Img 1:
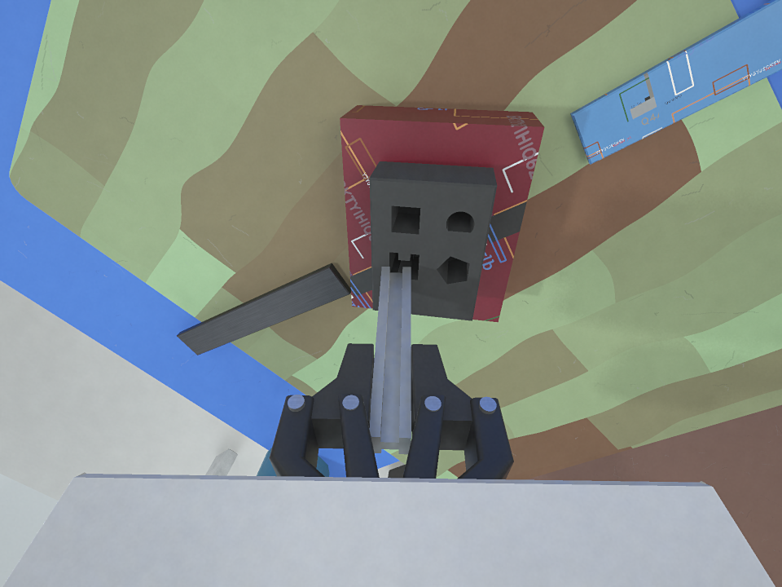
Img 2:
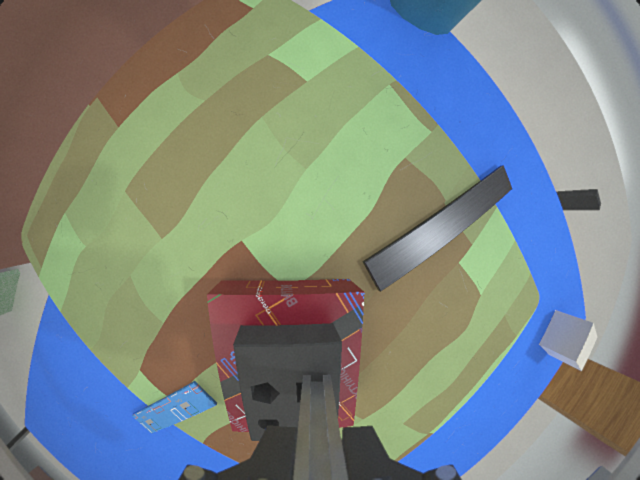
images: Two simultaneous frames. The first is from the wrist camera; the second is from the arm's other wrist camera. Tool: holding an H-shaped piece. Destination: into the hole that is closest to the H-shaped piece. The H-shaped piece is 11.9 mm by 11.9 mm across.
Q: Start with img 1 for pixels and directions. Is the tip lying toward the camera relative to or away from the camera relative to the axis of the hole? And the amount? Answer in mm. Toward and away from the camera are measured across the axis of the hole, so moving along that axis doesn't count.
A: Away, 5 mm

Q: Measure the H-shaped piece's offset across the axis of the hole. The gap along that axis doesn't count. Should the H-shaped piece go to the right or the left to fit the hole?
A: It should go to the right.

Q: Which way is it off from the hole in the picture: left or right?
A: Left

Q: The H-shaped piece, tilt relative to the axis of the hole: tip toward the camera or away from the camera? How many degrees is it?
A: Toward, 9°

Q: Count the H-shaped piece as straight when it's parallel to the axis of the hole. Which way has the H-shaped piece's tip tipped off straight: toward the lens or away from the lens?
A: Toward the lens, by 9°.

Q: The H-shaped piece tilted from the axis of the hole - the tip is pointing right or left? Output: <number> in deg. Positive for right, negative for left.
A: -9

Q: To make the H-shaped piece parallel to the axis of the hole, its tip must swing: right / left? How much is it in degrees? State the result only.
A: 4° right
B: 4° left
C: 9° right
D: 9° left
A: C
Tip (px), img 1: [396, 277]
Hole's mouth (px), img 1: [403, 266]
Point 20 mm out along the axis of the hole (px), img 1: [396, 294]
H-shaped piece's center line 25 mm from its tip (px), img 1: [394, 323]
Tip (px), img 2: [317, 386]
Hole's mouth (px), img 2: [310, 392]
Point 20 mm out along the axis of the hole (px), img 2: [316, 421]
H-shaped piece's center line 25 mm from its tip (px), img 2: [318, 417]
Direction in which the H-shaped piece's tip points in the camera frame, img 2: [-0.02, 0.10, 0.99]
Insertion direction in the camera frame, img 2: [-0.15, -0.07, 0.99]
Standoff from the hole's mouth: 2 mm
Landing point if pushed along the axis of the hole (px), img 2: [316, 384]
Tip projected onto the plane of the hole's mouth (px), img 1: [396, 274]

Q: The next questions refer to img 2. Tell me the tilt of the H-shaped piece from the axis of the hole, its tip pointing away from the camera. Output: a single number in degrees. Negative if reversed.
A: 11

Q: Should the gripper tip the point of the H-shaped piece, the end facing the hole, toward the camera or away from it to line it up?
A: Toward the camera
